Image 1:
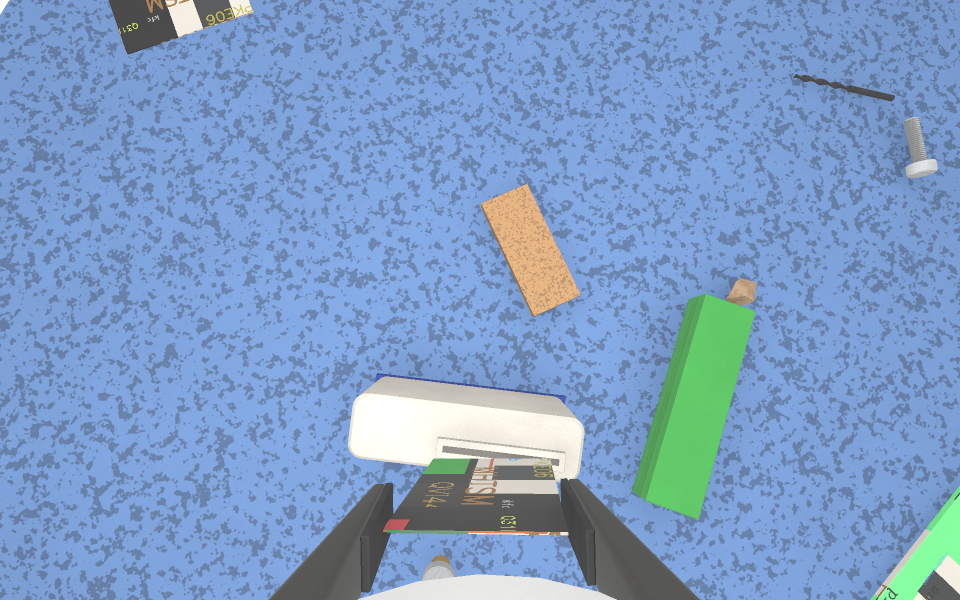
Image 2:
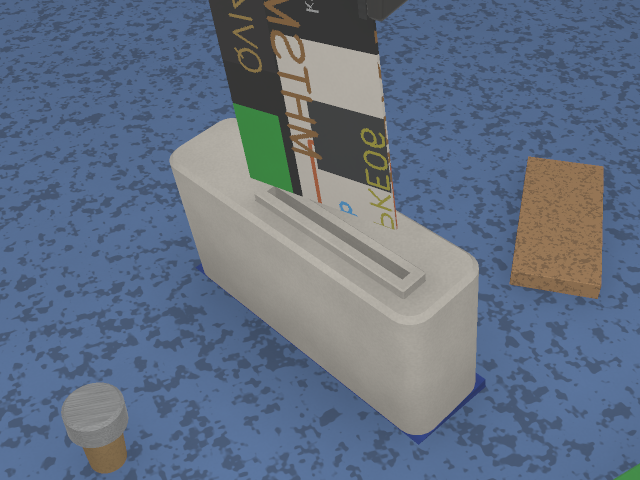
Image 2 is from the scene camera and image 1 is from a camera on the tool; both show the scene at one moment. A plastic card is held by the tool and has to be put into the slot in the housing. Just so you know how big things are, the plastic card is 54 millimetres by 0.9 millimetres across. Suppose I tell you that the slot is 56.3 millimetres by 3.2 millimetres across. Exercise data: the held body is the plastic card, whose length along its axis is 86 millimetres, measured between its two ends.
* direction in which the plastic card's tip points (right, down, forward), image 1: [0.08, 0.08, 0.99]
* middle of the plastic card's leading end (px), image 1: (491, 459)
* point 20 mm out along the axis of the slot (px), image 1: (503, 470)
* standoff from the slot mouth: 7.7 mm
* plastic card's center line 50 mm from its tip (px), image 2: (290, 40)
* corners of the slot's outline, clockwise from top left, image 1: (442, 445), (559, 459), (558, 466), (442, 452)
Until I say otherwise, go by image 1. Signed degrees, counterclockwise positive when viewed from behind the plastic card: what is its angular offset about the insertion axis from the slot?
+8
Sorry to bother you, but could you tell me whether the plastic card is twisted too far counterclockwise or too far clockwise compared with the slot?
Counterclockwise
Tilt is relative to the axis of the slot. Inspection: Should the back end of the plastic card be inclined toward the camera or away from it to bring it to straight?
The back end should be inclined 5° away from the camera.
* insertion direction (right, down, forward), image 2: [0.11, 0.70, 0.70]
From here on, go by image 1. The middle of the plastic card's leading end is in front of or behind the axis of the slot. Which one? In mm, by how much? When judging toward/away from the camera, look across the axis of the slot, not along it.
in front, 1.5 mm
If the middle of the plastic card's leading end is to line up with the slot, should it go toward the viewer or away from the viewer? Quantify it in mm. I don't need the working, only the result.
away, 1.5 mm
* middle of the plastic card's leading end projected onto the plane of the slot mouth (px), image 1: (490, 454)
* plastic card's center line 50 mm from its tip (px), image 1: (483, 493)
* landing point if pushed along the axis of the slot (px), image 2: (322, 221)
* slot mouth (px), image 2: (333, 229)
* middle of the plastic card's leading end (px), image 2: (319, 202)
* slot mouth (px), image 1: (500, 455)
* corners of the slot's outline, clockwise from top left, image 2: (266, 191), (274, 185), (410, 272), (402, 279)
